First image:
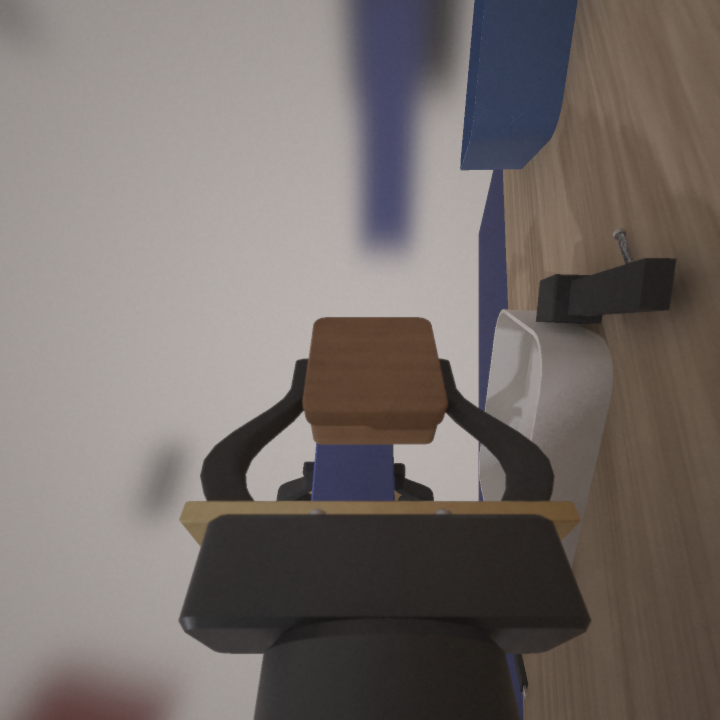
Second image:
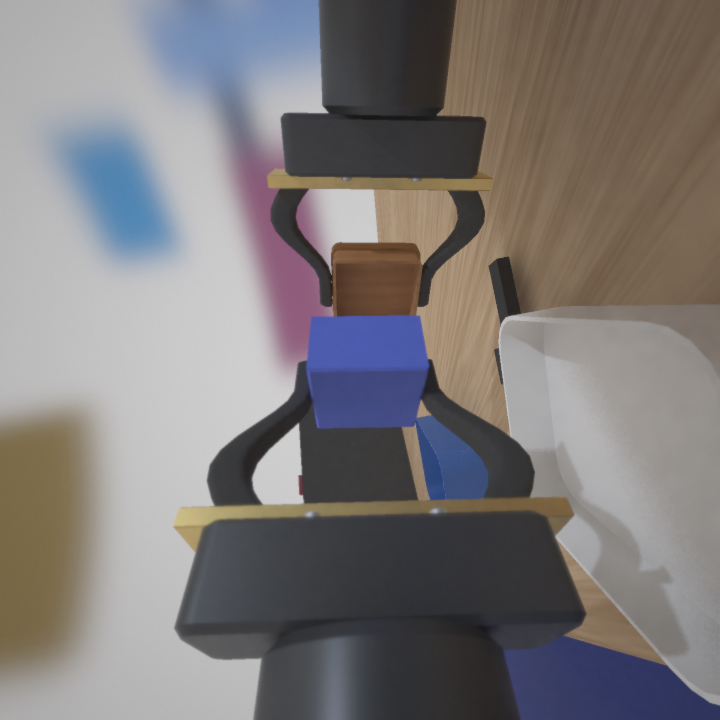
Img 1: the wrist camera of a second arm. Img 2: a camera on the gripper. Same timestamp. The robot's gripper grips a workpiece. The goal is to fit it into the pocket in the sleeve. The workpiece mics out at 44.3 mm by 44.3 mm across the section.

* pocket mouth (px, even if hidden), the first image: (372, 395)
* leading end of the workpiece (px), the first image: (354, 466)
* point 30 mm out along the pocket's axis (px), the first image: (370, 432)
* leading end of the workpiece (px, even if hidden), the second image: (364, 349)
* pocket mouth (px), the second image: (376, 301)
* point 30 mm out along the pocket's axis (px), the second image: (379, 328)
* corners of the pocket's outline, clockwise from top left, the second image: (335, 263), (419, 263), (411, 334), (337, 334)
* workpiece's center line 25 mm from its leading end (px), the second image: (366, 395)
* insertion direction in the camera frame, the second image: [-0.03, -0.61, 0.79]
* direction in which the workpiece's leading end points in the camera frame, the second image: [-0.02, -0.78, 0.63]
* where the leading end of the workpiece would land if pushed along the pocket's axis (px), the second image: (361, 292)
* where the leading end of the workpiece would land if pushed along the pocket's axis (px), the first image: (352, 405)

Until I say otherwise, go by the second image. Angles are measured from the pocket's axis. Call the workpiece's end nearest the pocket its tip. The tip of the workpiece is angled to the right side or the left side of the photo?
It is angled to the right side.

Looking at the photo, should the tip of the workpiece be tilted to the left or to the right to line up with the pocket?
To the left.

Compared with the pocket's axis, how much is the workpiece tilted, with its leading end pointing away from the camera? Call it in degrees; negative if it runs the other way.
-13.3

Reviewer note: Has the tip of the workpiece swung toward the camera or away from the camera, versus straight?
The tip has swung 13.3° toward the camera.

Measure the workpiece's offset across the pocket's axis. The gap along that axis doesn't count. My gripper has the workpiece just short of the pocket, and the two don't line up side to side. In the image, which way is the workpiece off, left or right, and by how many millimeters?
Left, 8.1 mm

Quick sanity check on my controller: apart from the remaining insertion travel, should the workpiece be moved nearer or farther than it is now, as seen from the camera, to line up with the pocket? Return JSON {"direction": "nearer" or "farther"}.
{"direction": "farther"}

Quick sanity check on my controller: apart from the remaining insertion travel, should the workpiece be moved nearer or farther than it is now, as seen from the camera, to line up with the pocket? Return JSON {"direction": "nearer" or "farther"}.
{"direction": "farther"}

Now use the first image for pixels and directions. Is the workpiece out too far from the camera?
No

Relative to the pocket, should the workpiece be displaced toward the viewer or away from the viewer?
Away from the viewer
